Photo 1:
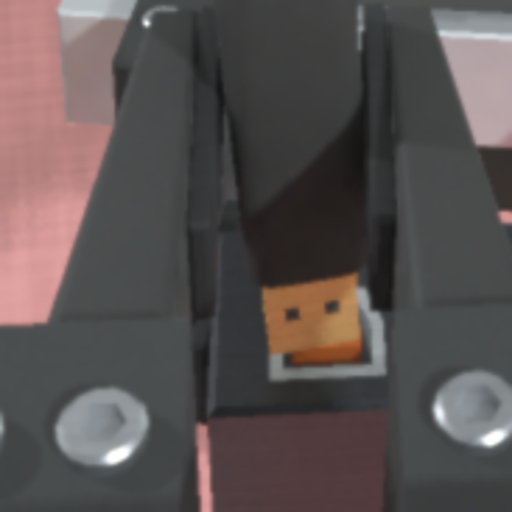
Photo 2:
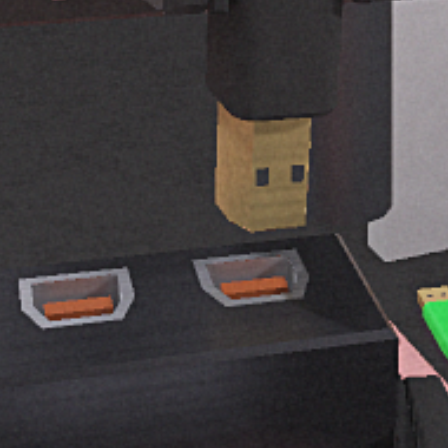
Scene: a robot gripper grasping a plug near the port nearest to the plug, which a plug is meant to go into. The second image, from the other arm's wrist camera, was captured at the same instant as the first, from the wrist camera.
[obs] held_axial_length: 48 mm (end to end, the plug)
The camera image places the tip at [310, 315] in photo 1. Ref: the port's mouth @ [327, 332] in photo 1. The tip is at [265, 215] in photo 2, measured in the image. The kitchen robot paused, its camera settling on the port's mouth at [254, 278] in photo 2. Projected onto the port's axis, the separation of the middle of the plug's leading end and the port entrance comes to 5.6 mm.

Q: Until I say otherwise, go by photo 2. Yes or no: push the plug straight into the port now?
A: No. Tilt the plug's tail end 3 degrees to the left and 2 degrees nearer to the camera, pivoting on its tip. Twist it 7 degrees clockwise, as seen from its tail end. Move the plug 1.2 mm to the left and 2.5 mm nearer to the camera. Then push it straight in.

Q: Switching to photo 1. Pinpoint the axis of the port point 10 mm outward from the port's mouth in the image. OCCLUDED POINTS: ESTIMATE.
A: [328, 264]

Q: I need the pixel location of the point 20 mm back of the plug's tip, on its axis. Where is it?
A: [298, 172]

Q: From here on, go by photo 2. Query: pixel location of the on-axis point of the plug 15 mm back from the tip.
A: [271, 69]

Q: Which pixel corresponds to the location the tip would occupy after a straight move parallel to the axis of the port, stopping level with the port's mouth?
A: [265, 265]

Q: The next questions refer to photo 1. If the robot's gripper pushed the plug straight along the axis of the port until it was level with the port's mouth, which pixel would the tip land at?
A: [309, 353]
